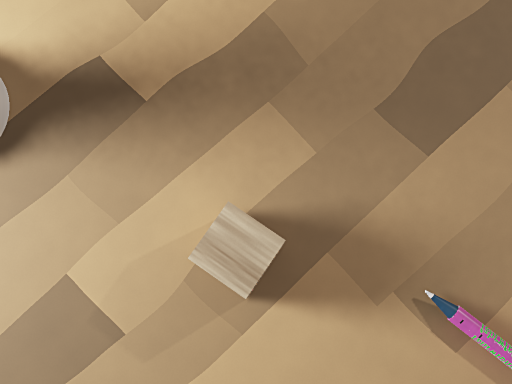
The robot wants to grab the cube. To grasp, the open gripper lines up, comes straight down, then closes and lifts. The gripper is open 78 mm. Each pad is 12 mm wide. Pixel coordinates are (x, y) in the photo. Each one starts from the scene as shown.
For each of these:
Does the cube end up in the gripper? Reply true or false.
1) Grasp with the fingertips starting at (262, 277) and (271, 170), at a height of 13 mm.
false
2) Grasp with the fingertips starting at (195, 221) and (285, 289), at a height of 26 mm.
true
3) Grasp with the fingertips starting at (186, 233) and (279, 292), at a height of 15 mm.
true
